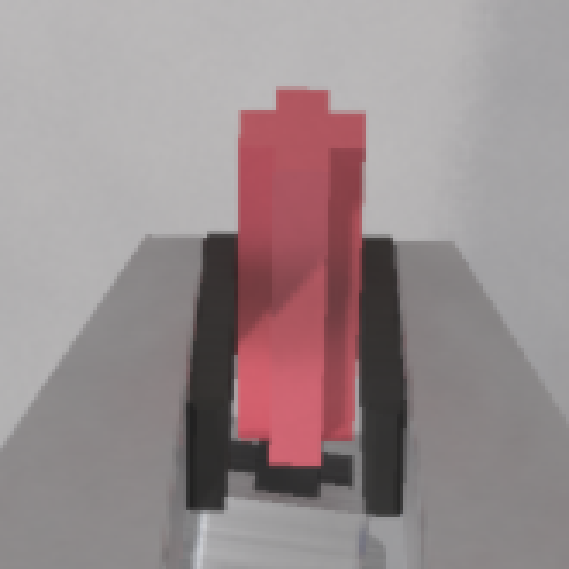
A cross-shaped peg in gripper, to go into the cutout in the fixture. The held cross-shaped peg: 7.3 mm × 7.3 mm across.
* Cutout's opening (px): (289, 463)
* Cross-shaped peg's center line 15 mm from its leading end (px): (299, 249)
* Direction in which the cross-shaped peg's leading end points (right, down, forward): [-0.01, 0.80, 0.60]
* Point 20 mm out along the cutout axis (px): (329, 178)
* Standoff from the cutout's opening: 3.7 mm
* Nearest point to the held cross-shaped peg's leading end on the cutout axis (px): (296, 412)
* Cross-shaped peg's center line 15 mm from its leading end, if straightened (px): (326, 205)
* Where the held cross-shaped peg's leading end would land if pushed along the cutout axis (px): (288, 472)

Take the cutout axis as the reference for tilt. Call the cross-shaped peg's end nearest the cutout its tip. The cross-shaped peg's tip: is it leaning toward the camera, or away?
away

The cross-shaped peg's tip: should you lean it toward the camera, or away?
toward

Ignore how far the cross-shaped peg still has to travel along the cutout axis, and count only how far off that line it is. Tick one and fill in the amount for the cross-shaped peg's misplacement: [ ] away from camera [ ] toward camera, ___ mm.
Toward camera, 1.3 mm

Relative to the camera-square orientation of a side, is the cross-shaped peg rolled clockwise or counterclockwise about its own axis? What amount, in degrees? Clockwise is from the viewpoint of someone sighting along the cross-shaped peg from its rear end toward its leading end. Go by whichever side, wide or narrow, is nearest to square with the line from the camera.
0°

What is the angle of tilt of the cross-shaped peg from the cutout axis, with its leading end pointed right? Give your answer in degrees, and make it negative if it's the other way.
5
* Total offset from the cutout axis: 1.3 mm
